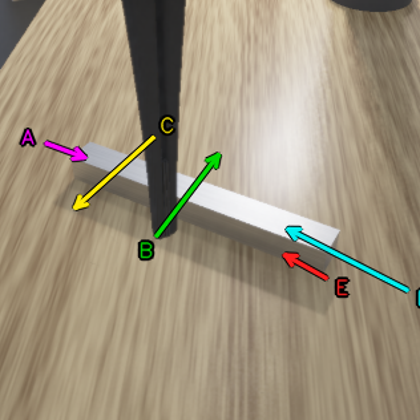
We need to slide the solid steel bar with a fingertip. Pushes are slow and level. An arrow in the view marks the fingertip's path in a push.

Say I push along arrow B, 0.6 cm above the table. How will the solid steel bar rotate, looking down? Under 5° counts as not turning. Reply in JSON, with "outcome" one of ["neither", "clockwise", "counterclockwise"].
{"outcome": "clockwise"}
